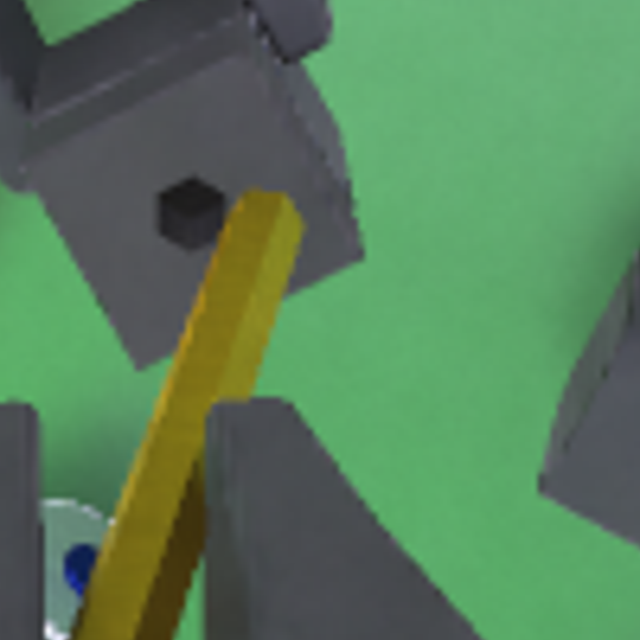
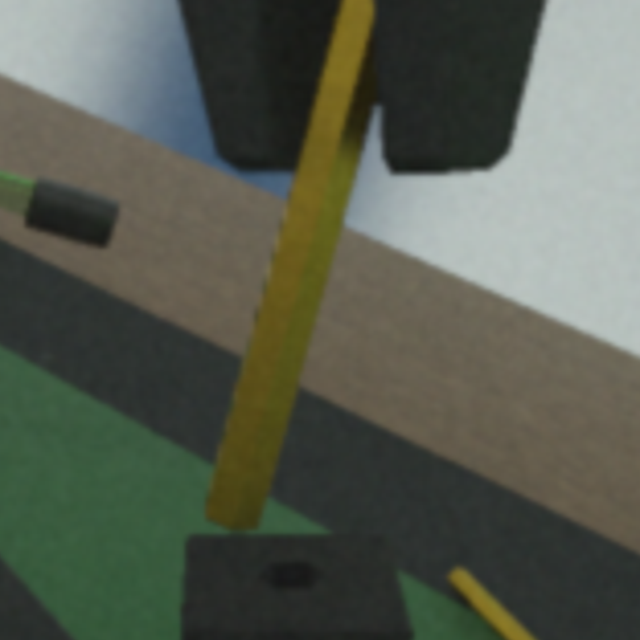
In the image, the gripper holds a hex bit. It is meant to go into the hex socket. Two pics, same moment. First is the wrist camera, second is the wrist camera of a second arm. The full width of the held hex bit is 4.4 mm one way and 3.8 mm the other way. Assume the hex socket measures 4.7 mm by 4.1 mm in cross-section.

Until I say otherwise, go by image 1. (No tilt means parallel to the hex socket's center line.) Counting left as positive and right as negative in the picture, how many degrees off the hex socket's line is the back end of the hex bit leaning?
11.9°

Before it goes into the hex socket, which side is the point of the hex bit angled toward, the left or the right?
It's angled toward the right.

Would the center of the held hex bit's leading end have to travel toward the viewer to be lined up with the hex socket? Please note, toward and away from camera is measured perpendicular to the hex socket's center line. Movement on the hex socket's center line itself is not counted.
no

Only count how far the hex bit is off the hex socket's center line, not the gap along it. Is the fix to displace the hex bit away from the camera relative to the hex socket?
Yes

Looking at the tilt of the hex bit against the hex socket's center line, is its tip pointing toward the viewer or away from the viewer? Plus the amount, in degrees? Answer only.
toward, 7.3°

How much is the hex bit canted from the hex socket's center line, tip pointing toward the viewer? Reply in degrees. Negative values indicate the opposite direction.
7.3
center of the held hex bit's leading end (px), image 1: (267, 219)
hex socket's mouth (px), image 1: (191, 214)
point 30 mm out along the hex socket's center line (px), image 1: (190, 469)
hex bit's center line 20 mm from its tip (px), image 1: (194, 426)
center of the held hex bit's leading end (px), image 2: (230, 520)
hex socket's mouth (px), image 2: (291, 575)
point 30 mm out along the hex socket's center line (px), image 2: (299, 145)
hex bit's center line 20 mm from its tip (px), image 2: (305, 246)
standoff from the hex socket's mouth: 0.37 cm
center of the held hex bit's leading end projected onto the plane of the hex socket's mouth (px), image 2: (229, 568)
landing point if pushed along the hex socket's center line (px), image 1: (265, 194)

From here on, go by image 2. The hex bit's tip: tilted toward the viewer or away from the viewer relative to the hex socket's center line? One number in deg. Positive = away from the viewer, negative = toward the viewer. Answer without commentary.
-1.6
